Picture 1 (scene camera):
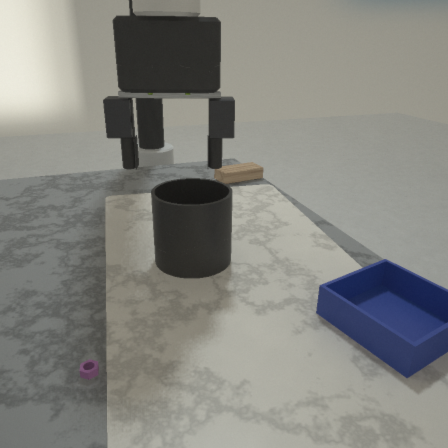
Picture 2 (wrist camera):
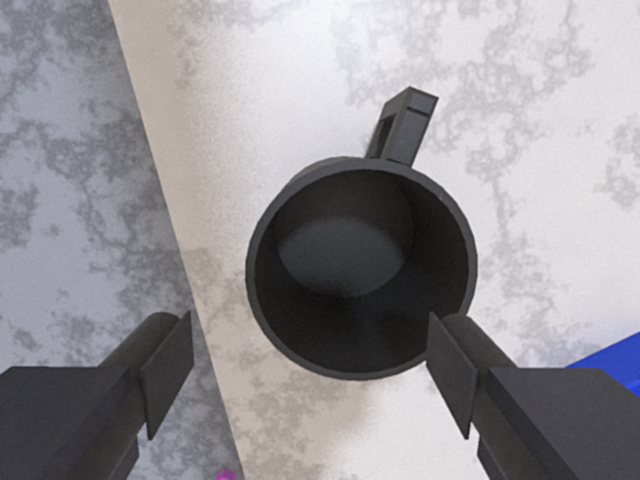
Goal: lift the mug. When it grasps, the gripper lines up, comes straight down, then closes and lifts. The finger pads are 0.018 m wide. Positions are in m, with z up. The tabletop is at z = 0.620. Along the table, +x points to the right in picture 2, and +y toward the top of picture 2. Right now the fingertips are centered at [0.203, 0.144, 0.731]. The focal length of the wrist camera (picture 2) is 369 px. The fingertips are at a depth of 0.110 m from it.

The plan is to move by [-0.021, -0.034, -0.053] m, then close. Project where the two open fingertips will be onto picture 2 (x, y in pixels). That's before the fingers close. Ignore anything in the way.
[188, 350] and [341, 350]

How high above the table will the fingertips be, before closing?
0.058 m

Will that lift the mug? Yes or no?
No

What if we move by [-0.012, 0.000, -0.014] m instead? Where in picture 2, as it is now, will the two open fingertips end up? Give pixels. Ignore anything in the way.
[168, 318] and [378, 319]

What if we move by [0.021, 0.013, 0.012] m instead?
[257, 313] and [524, 315]
